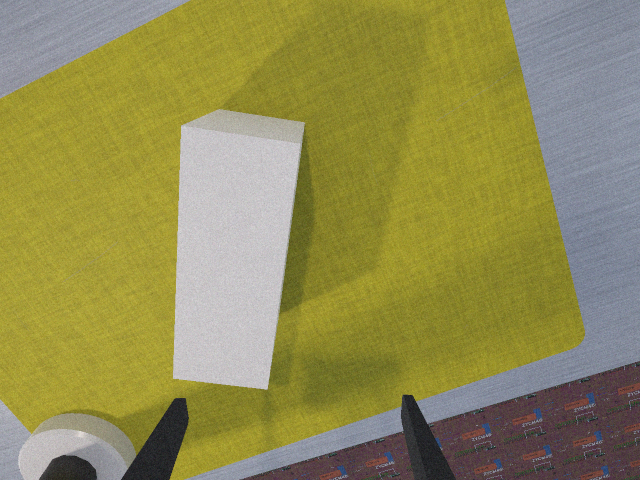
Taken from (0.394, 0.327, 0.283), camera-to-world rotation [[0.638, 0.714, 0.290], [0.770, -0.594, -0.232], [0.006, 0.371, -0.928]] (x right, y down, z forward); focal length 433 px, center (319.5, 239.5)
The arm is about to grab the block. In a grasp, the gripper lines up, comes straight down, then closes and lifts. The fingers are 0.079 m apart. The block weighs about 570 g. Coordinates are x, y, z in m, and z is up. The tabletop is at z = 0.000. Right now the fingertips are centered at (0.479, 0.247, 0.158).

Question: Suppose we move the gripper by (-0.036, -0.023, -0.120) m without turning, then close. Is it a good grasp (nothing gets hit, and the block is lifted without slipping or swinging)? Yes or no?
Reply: Yes
